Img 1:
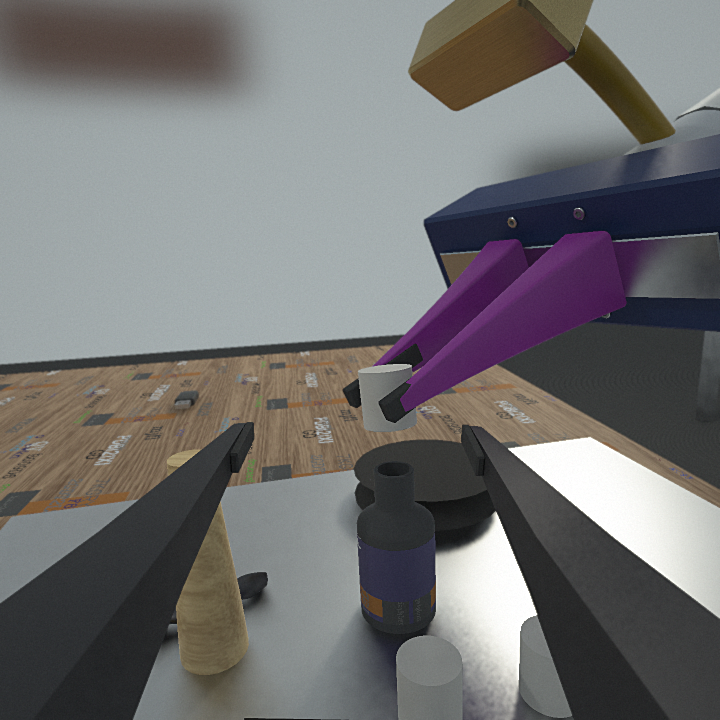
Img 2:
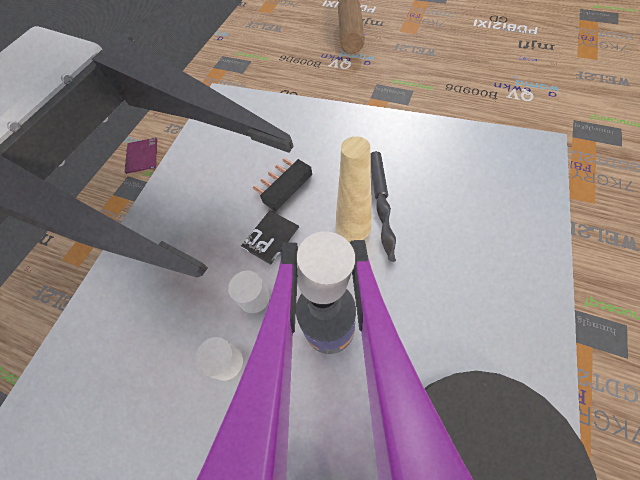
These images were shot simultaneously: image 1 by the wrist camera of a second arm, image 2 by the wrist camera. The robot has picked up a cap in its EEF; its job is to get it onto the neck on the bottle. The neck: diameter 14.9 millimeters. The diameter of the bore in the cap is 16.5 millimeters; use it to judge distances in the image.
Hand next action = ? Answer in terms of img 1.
Tilt the cap's top 3.8° right and 5.9° towards the camera, pivoting on its leading end. Move the cap 0.6 mm right and 0.8 mm towards the camera. Then push it straight on.
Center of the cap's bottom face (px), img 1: (390, 425)
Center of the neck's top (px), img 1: (393, 469)
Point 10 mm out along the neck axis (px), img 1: (392, 443)
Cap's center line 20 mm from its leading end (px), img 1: (384, 370)
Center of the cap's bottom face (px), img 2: (322, 280)
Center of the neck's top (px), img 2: (322, 294)
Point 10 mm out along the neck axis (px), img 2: (321, 286)
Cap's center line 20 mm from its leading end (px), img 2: (326, 257)
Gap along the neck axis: 16.8 mm
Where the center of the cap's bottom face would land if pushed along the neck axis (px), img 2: (325, 294)
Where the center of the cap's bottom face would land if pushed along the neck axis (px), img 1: (392, 468)
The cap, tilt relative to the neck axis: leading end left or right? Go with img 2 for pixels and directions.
Left
